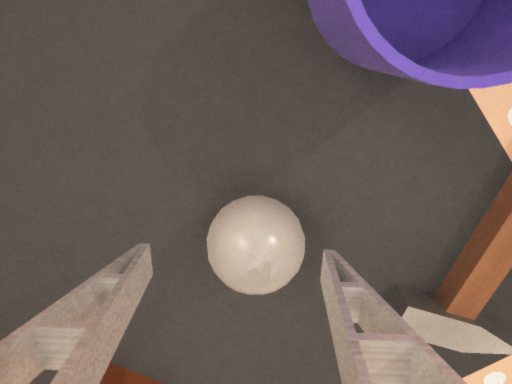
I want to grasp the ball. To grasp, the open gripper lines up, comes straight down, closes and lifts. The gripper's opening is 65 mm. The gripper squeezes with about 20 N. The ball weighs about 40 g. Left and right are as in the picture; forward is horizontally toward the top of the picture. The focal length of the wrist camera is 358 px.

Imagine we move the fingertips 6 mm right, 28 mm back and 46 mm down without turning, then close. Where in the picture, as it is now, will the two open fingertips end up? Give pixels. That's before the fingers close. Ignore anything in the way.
(194, 255) and (317, 259)

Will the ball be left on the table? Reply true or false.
false
